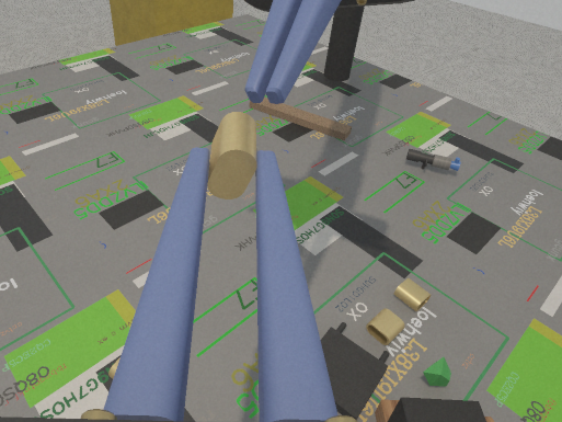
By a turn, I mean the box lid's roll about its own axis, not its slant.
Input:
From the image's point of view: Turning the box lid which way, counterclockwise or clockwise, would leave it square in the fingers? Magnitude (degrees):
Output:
Counterclockwise, 19 degrees
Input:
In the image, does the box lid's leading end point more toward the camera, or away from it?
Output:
Away
